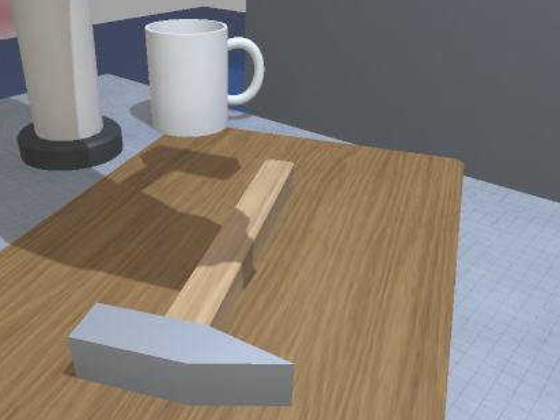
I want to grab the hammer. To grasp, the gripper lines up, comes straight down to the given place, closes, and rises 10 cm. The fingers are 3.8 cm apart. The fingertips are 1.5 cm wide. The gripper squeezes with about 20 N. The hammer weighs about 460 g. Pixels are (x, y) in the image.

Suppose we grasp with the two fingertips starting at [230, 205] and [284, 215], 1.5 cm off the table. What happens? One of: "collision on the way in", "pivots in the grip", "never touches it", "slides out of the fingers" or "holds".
pivots in the grip
